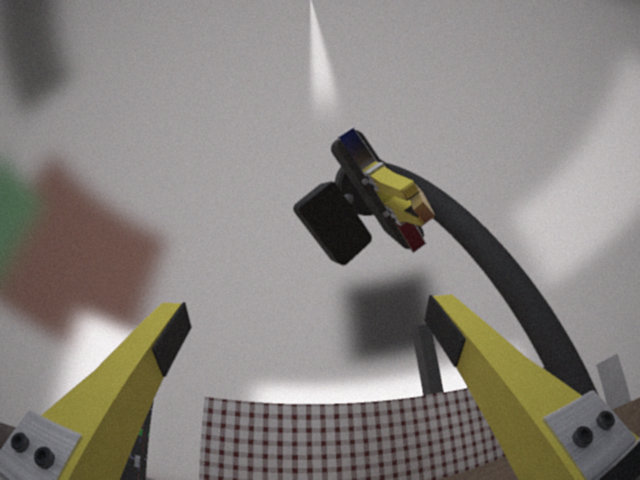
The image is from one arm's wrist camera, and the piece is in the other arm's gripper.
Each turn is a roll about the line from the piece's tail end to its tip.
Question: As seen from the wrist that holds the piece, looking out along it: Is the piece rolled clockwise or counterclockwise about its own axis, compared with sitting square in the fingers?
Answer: clockwise

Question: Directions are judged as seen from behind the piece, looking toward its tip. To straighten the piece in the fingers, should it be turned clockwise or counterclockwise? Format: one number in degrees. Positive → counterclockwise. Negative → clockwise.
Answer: 11

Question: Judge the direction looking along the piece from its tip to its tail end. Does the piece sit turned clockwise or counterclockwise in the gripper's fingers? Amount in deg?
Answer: counterclockwise, 11 degrees
